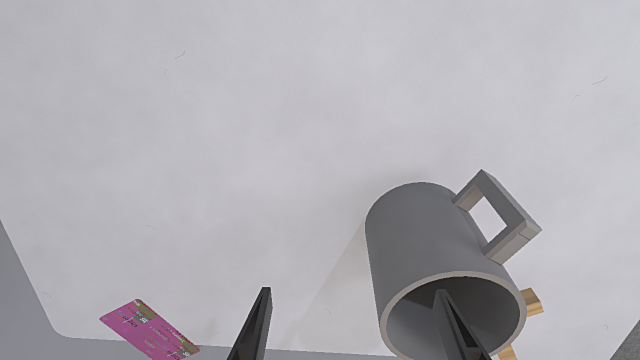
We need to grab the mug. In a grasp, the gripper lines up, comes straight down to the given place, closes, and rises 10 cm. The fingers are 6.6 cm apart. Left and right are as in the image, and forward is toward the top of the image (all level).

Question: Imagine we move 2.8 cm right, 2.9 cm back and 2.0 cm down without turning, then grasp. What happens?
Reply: The fingers miss it, and close on air.

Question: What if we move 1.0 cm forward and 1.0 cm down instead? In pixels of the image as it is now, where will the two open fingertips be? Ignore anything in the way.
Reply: (273, 263) and (431, 264)

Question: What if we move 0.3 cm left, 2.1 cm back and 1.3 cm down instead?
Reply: (273, 306) and (413, 308)

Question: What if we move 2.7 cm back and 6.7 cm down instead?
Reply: (290, 243) and (397, 244)
